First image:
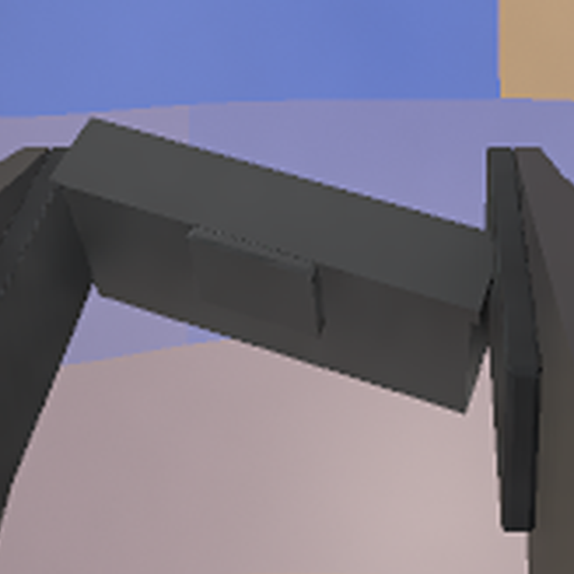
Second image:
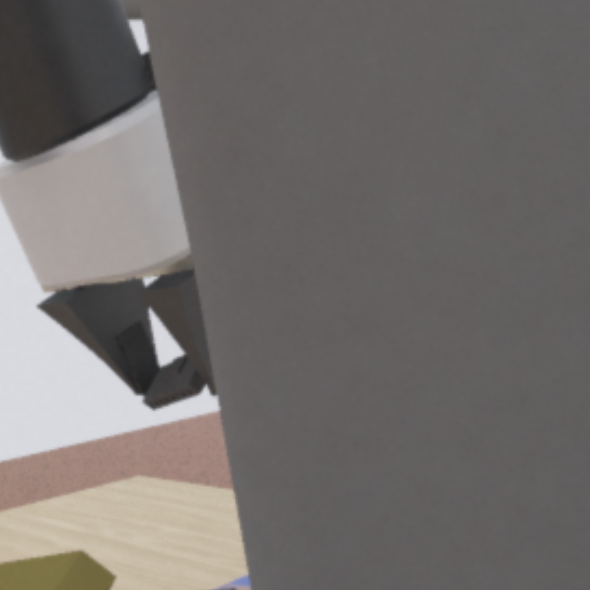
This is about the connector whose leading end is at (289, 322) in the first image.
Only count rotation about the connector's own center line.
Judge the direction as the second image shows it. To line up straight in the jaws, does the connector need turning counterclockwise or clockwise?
clockwise
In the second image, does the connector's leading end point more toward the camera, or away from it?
toward
